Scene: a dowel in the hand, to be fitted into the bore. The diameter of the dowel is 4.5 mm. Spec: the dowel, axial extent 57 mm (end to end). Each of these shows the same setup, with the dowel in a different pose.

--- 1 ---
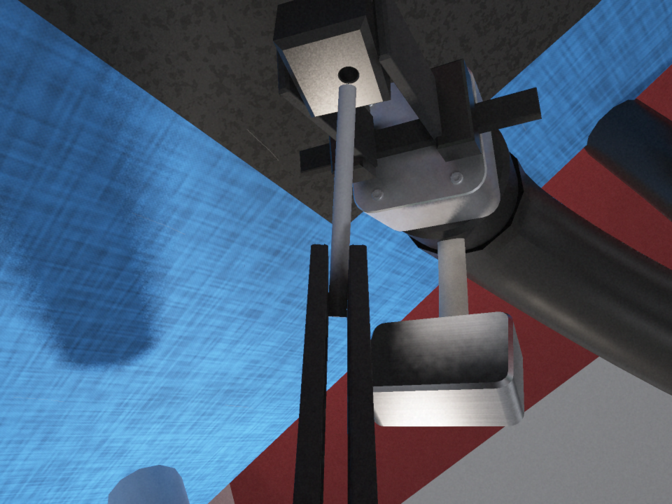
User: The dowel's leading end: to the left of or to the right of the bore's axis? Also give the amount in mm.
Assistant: 0 mm

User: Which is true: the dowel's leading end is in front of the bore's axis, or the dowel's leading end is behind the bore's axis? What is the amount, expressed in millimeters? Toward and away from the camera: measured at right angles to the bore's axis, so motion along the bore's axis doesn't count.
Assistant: In front, 7 mm

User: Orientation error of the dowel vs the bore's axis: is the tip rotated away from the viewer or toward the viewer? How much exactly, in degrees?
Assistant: Toward, 21°
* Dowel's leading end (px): (347,88)
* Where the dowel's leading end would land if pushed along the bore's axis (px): (348,54)

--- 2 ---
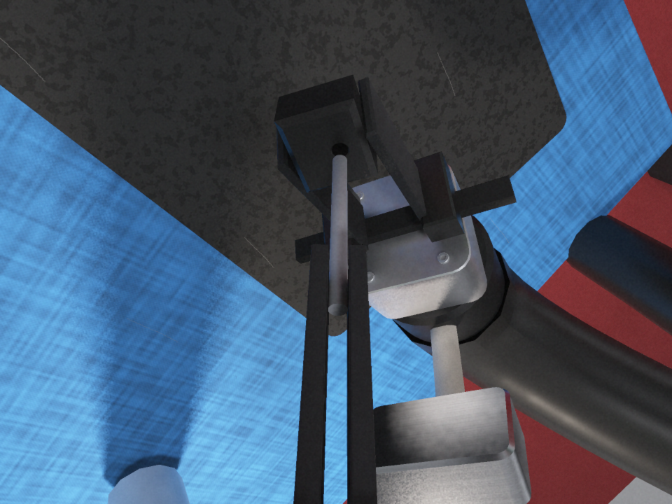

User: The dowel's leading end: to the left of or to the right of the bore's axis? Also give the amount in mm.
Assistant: 0 mm

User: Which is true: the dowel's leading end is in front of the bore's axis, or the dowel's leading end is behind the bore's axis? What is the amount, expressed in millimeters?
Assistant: 0 mm

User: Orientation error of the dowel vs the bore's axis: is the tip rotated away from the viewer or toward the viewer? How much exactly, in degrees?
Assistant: 0°
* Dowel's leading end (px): (339,161)
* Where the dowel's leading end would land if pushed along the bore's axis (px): (340,151)

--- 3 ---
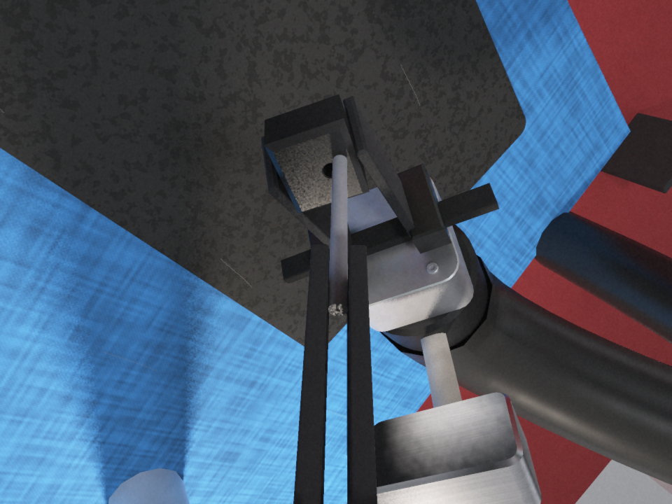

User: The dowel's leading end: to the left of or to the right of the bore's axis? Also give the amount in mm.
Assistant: Right, 3 mm

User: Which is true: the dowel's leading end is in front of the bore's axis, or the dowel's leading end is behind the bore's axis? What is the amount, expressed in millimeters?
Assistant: In front, 4 mm

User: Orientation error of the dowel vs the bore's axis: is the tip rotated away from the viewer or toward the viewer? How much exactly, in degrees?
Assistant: Toward, 1°
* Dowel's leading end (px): (339,161)
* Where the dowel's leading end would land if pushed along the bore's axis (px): (339,159)

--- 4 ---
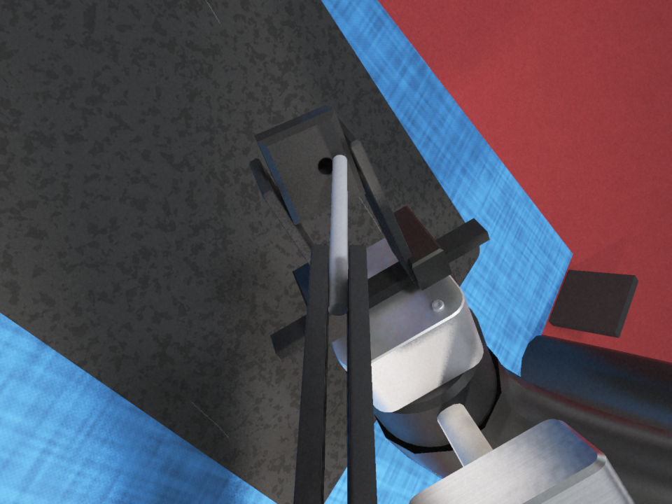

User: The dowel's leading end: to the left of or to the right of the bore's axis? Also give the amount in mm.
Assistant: Right, 4 mm

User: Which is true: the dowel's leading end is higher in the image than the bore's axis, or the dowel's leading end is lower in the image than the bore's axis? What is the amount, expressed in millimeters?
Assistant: Higher, 2 mm

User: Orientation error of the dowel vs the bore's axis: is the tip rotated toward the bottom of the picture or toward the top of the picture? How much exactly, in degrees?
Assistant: Up, 25°
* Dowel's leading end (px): (339,161)
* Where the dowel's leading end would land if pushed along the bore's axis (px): (338,159)
